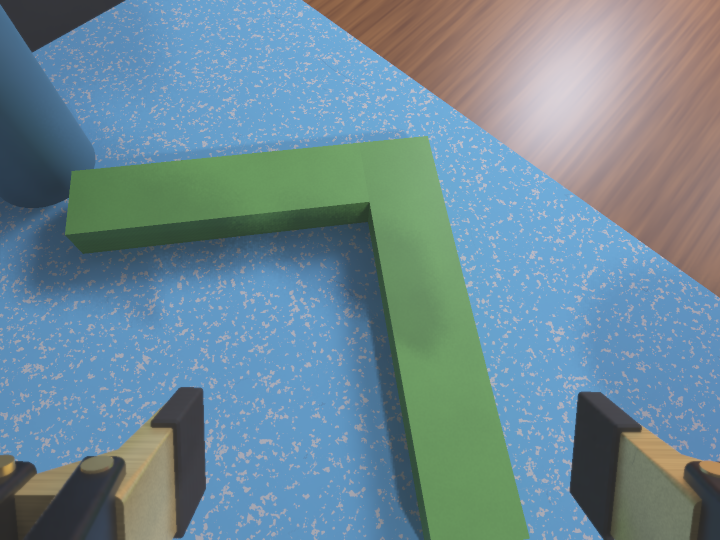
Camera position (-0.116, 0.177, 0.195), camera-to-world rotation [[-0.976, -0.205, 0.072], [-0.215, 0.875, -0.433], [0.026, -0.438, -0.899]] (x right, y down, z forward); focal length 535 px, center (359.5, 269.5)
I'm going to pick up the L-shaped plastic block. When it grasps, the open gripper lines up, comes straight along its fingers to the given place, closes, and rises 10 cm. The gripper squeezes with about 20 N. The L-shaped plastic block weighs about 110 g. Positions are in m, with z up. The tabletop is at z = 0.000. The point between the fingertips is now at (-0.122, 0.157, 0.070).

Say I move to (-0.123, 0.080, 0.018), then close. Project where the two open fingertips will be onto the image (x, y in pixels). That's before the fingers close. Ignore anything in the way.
(311, 252) and (531, 256)

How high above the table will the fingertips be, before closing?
0.018 m

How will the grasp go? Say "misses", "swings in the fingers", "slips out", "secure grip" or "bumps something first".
secure grip

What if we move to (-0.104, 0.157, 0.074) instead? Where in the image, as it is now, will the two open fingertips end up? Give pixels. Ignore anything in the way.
(124, 418) and (498, 422)

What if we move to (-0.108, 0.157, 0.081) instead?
(133, 417) and (528, 421)

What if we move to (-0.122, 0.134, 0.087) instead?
(223, 320) and (605, 326)

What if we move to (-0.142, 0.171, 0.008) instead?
(298, 530) and (560, 531)

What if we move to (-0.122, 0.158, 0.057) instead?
(217, 449) and (552, 452)

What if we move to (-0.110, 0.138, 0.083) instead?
(169, 330) and (544, 335)
